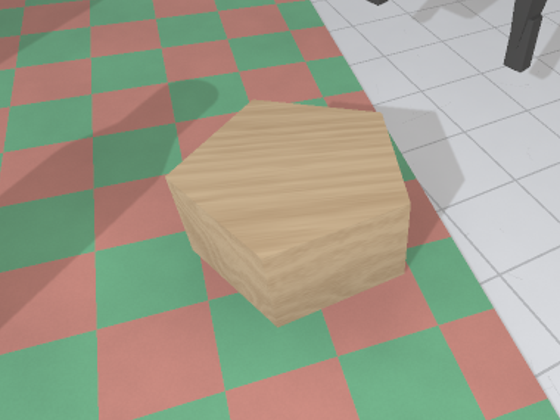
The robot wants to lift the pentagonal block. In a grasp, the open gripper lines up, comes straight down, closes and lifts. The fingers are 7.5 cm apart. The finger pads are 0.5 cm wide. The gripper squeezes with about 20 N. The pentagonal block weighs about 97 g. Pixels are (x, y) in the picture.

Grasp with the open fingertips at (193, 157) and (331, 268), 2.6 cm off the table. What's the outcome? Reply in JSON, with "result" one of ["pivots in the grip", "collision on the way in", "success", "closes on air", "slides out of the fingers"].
{"result": "success"}
